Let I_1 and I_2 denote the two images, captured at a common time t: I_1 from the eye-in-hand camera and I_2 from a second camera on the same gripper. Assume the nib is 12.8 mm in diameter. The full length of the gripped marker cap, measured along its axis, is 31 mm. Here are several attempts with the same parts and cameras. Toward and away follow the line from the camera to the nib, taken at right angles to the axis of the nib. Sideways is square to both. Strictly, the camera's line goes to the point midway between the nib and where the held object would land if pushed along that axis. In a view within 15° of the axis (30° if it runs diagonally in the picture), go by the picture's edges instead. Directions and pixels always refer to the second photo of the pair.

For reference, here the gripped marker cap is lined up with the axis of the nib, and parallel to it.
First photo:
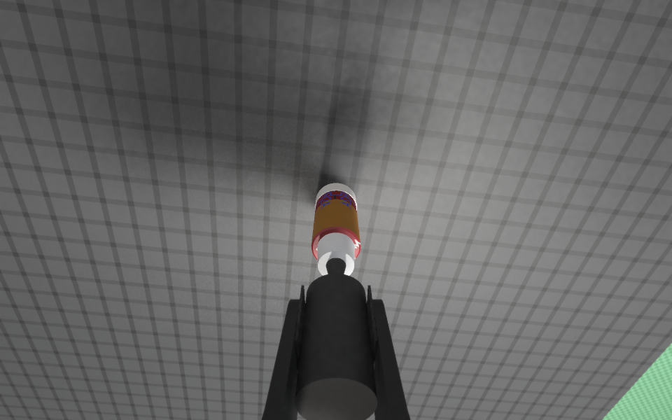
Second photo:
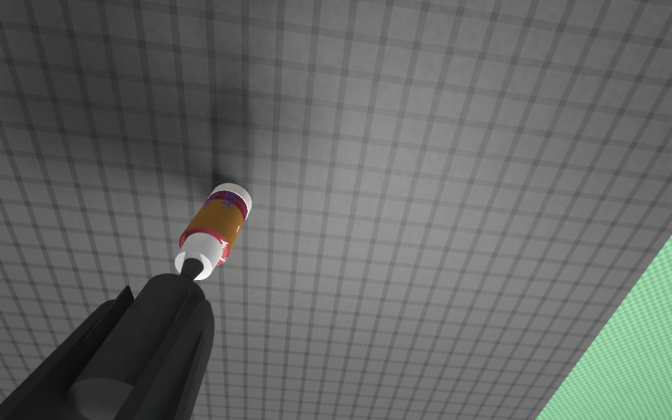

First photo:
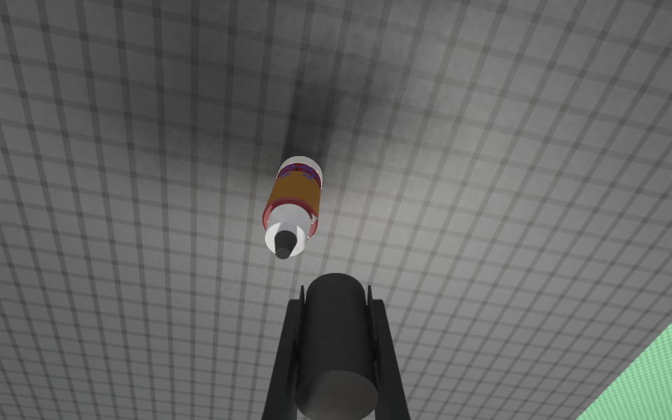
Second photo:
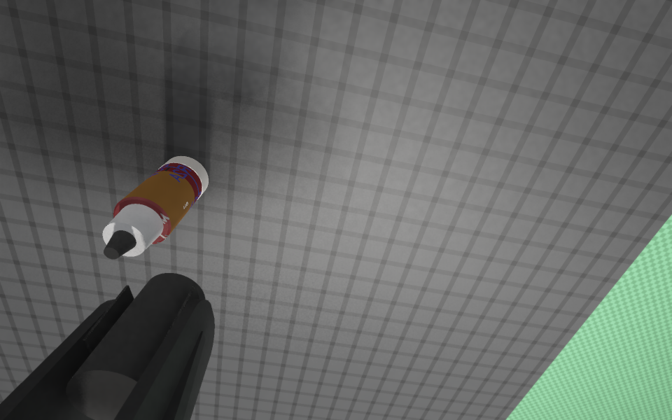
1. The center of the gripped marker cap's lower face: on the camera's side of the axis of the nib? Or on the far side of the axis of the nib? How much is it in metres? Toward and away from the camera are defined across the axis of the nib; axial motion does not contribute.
Far side, 0.0018 m

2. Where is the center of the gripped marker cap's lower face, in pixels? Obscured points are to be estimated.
(175, 296)

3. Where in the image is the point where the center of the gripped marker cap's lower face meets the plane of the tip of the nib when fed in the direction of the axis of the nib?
(176, 294)

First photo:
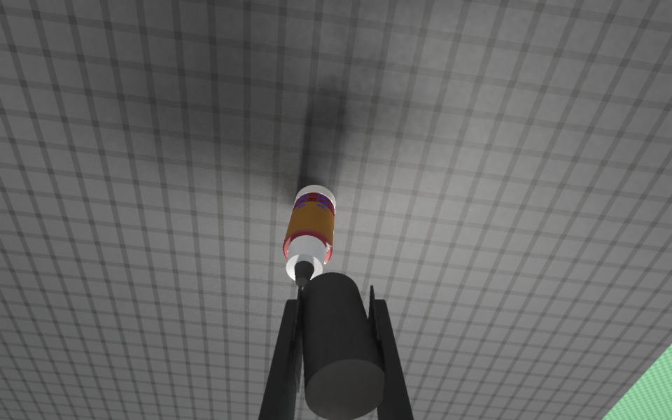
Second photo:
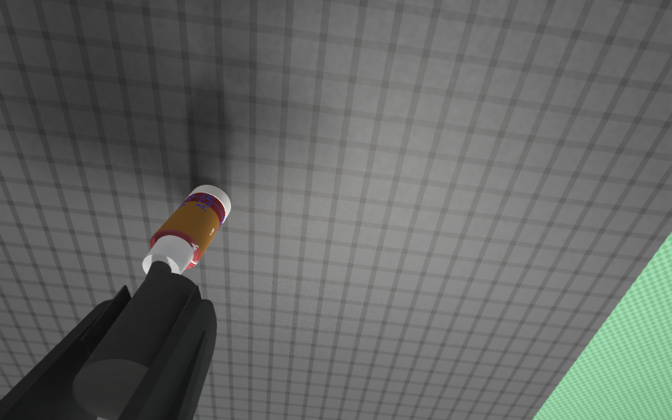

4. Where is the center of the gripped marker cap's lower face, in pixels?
(170, 297)

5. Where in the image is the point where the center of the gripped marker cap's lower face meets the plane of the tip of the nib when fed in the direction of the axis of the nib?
(179, 283)
